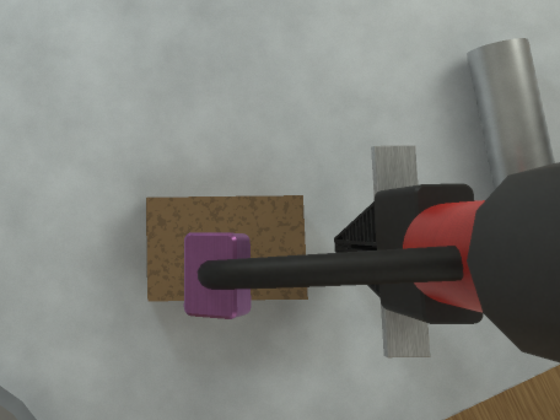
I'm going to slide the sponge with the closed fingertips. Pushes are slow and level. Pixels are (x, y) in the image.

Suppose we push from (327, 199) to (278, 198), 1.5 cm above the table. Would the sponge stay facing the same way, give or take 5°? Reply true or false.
false
